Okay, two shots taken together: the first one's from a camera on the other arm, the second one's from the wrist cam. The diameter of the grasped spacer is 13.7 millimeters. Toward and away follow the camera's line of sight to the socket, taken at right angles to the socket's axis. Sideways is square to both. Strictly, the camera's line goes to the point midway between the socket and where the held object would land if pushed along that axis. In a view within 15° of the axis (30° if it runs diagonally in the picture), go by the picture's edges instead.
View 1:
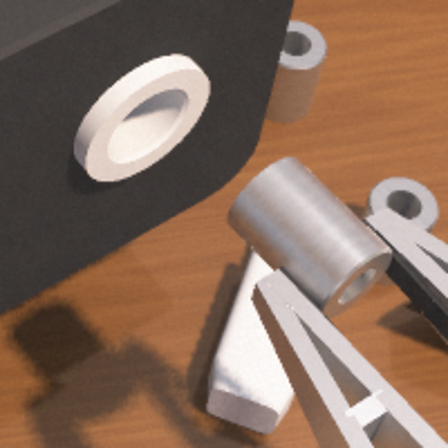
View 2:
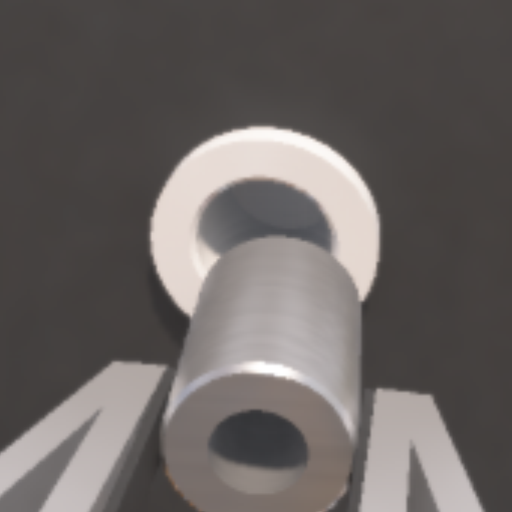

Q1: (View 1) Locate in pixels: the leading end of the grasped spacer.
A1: [263, 192]
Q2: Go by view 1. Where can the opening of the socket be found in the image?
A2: [148, 126]
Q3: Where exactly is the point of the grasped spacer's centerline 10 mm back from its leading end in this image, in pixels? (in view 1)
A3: [311, 240]
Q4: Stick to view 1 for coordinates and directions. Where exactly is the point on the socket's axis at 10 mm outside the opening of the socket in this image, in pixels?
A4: [188, 171]
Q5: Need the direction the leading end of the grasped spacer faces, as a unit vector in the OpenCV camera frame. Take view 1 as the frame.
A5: [-0.58, -0.65, 0.49]
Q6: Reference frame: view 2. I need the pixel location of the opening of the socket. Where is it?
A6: [263, 246]
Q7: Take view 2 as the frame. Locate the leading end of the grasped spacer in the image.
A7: [279, 310]
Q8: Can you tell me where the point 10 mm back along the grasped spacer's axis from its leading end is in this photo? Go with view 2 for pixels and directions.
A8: [269, 377]
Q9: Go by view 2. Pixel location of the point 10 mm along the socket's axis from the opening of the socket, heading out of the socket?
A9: [247, 293]
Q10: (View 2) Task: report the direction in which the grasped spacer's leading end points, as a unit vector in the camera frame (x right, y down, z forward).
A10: [0.05, -0.35, 0.93]
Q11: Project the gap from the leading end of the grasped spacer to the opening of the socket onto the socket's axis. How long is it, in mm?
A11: 21 mm
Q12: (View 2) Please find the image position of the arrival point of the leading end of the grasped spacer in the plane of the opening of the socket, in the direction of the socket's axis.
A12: [307, 206]
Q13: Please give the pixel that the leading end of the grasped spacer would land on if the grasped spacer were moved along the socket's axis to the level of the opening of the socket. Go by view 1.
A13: [174, 95]
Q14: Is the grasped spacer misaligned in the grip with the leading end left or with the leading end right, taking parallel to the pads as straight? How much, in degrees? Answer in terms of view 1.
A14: 4° left
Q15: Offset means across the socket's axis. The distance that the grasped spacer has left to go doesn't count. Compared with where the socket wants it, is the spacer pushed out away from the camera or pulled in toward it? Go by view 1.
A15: Pulled in
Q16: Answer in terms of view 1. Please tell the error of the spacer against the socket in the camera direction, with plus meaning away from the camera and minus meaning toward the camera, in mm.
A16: -2 mm
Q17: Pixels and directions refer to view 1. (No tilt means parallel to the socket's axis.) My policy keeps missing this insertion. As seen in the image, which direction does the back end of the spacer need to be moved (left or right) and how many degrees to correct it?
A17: Left, 3 degrees
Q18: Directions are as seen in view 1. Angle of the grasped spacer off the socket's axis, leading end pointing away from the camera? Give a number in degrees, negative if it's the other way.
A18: -2
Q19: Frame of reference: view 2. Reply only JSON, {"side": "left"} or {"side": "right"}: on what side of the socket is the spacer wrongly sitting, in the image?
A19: {"side": "right"}
